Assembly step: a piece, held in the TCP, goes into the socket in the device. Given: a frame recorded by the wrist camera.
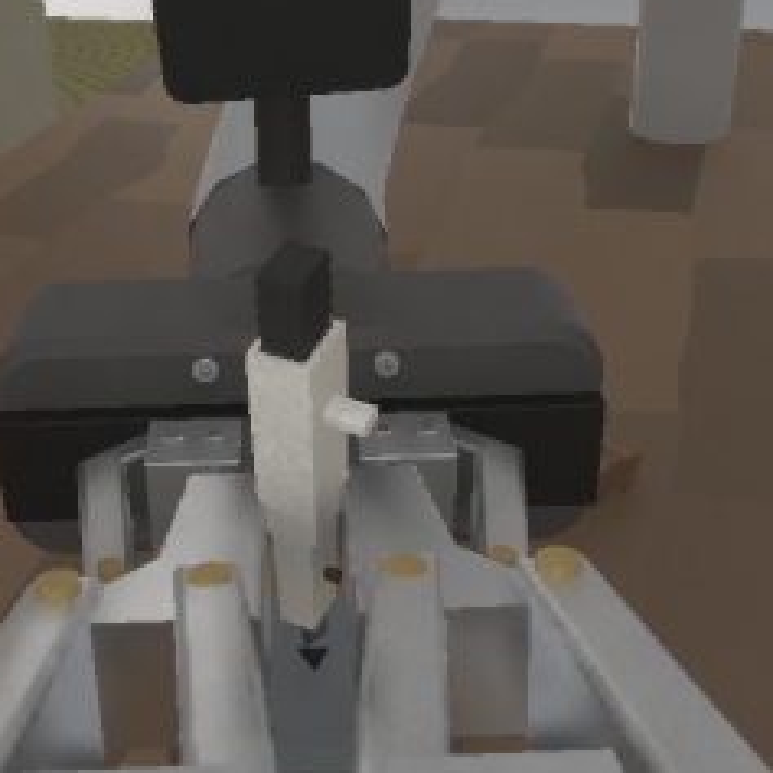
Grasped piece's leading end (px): x=310, y=635
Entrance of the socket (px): x=313, y=655
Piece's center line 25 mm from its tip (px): x=304, y=506
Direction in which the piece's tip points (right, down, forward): [0.06, 0.73, 0.68]
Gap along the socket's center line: 1.8 mm
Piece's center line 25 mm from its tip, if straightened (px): x=309, y=506

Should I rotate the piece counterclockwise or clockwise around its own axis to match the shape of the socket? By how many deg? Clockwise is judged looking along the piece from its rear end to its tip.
Hard to tell from this view: somewhere between 23 degrees counterclockwise and 55 degrees counterclockwise. A closer look or another angle would help.

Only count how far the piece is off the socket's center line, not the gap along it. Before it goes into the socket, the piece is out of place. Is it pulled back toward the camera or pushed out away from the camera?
Pushed out

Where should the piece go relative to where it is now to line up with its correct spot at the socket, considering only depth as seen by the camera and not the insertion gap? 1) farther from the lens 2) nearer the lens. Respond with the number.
2
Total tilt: 1 degree
